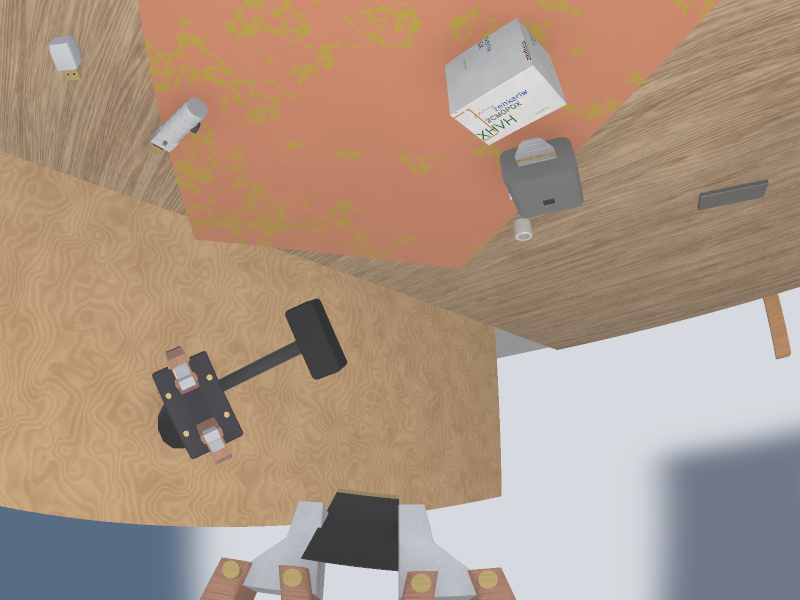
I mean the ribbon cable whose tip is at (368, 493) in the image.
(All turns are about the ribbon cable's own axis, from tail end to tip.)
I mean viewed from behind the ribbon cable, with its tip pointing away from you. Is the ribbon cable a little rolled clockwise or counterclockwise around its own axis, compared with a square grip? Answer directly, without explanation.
Clockwise

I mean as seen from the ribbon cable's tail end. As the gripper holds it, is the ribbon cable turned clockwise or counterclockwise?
Clockwise

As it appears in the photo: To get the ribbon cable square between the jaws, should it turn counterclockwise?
Yes
